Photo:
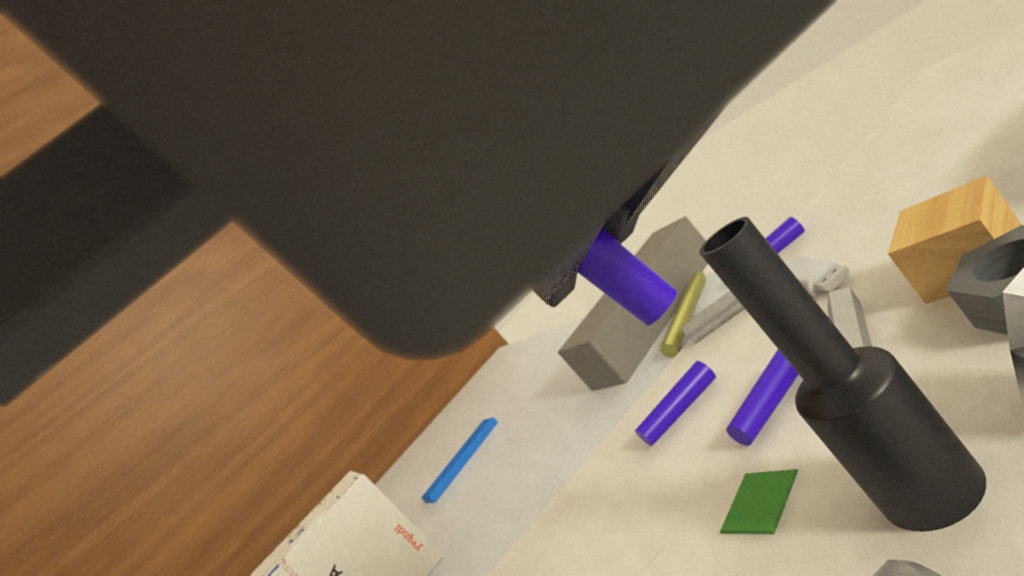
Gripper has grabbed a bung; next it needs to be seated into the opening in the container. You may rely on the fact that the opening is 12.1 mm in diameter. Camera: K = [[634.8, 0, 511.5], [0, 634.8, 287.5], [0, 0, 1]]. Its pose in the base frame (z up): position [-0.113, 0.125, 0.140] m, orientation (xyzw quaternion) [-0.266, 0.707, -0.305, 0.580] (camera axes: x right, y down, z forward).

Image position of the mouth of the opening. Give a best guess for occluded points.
(723, 235)

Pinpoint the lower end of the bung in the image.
(661, 307)

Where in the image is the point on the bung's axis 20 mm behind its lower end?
(593, 253)

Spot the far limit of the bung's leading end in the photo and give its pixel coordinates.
(659, 302)

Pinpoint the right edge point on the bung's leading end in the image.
(676, 290)

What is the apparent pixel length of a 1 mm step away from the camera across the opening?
1.2

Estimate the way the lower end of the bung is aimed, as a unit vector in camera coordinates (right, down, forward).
[0.78, 0.62, 0.04]

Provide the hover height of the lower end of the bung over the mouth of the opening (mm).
1.2 mm

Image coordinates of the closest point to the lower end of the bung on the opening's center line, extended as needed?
(720, 232)

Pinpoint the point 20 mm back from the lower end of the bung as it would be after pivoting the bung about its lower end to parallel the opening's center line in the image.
(605, 242)

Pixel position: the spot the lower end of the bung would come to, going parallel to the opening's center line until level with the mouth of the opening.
(664, 311)

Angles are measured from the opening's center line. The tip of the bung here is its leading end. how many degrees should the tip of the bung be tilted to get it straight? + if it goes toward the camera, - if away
-4°

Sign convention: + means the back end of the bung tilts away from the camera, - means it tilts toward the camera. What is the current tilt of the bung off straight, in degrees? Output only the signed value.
+4

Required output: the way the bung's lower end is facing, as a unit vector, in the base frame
[-0.12, -0.16, -0.98]

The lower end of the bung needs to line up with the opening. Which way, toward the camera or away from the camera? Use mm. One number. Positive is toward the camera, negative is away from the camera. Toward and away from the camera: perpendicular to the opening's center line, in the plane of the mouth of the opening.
-18.9

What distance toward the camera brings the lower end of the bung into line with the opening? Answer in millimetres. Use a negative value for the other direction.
-18.9

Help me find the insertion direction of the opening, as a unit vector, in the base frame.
[0.00, 0.00, -1.00]

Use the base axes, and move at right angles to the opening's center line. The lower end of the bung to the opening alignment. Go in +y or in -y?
-y

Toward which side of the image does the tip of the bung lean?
Right
